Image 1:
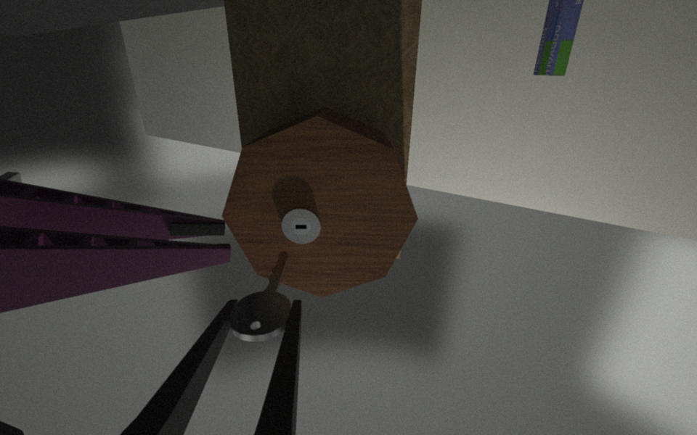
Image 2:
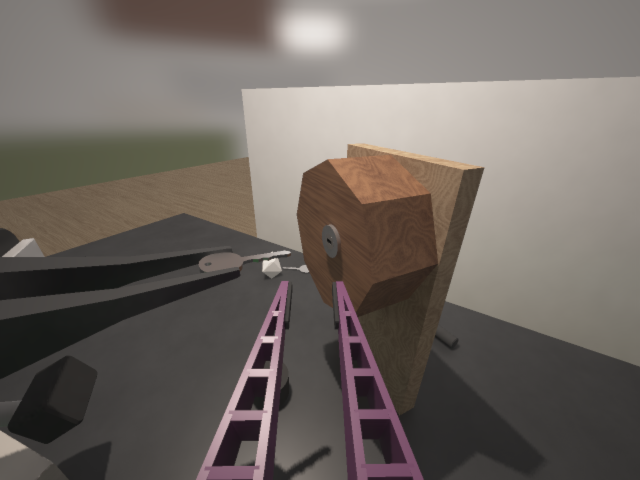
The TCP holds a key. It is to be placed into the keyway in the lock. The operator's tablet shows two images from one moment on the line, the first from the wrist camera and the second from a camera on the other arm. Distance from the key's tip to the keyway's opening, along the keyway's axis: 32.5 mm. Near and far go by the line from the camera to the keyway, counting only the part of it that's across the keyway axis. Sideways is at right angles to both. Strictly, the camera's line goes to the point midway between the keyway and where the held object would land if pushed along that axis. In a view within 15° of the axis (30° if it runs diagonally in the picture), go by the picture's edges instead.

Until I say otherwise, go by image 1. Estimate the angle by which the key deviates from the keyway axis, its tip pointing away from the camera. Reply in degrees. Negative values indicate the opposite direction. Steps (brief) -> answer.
If it were straight, the key would be seen about 33° from end-on
It's seen about 38° from end-on
Its tail end leans 38 - 33 = 5° farther from the camera, so its tip points closer to the camera
So: -5
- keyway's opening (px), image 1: [301, 226]
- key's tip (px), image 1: [283, 252]
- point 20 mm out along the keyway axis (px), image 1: [296, 242]
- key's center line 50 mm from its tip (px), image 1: [257, 325]
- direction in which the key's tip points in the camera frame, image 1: [0.04, -0.46, 0.89]
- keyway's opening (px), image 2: [329, 241]
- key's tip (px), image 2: [290, 253]
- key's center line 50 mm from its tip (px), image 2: [211, 266]
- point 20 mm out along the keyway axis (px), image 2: [304, 246]
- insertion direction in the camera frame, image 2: [0.90, -0.19, 0.40]
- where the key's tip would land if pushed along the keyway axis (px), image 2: [332, 244]
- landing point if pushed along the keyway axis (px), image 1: [293, 226]
